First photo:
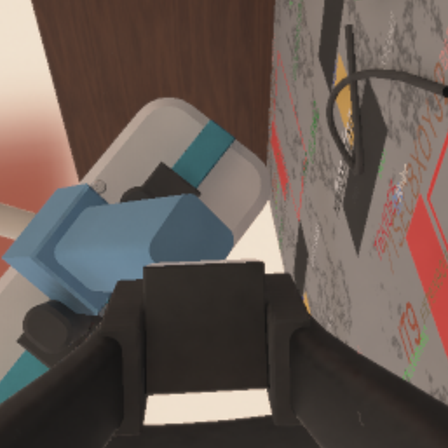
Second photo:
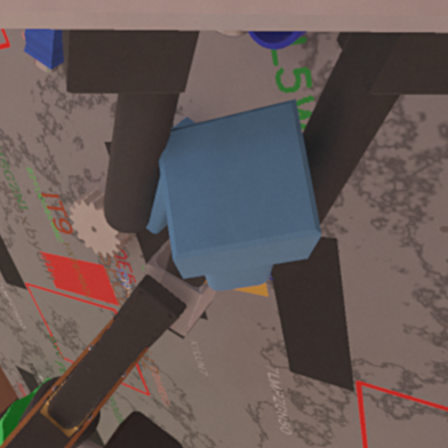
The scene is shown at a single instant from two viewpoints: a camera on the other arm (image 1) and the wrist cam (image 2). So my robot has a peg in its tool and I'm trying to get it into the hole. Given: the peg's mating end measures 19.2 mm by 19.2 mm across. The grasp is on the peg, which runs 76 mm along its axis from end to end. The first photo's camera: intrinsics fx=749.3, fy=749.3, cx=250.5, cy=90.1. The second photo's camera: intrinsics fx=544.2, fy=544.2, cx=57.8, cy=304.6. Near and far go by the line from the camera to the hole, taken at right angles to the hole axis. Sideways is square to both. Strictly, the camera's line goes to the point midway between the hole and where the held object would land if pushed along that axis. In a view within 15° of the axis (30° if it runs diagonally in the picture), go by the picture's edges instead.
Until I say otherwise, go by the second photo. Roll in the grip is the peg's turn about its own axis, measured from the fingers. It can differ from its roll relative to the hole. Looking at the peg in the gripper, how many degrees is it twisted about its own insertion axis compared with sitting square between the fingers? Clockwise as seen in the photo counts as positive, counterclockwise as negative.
-5°

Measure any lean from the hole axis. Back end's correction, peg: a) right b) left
a

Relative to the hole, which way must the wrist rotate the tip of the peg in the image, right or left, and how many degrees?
Left, 7 degrees

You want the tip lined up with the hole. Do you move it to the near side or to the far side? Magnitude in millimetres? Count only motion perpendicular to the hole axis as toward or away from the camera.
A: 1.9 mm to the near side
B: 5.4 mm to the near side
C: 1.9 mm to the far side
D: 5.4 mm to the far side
D

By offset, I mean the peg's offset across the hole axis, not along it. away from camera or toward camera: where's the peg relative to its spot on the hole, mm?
toward camera, 5.4 mm

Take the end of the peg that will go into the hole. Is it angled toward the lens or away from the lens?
Away from the lens

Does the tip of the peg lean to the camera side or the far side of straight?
It leans to the far side, by 34°.

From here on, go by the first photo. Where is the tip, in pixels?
(193, 244)

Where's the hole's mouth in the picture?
(205, 313)

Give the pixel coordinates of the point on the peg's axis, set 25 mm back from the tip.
(140, 246)

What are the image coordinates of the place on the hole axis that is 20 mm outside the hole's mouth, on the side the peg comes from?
(205, 305)

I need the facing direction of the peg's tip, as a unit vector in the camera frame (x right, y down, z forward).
[0.61, -0.18, -0.77]

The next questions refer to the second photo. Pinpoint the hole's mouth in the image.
(189, 259)

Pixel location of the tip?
(235, 259)

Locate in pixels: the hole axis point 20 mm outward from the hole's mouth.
(204, 219)

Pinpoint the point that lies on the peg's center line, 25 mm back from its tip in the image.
(234, 241)

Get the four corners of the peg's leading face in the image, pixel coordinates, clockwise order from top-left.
(200, 236), (261, 224), (271, 283), (208, 292)

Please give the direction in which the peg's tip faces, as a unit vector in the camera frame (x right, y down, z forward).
[0.31, 0.12, 0.94]

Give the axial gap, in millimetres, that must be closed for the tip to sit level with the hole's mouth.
13.5 mm

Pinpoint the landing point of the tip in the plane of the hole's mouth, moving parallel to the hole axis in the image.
(223, 284)

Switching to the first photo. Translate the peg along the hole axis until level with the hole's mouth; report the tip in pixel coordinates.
(192, 244)
